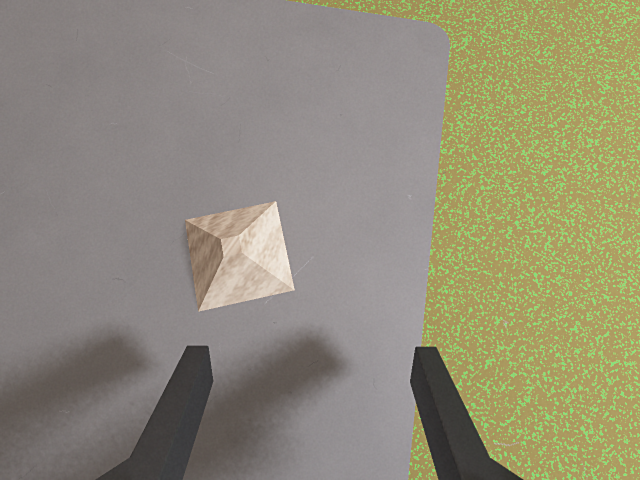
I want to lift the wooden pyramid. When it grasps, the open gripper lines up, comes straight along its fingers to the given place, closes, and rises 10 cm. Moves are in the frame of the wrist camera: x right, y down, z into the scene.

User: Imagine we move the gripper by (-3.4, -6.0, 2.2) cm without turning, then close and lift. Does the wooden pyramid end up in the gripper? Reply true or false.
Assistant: false

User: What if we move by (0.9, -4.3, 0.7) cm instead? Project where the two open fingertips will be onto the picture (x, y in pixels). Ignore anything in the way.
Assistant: (242, 240) and (433, 242)

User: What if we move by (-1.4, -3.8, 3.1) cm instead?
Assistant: (198, 251) and (361, 253)
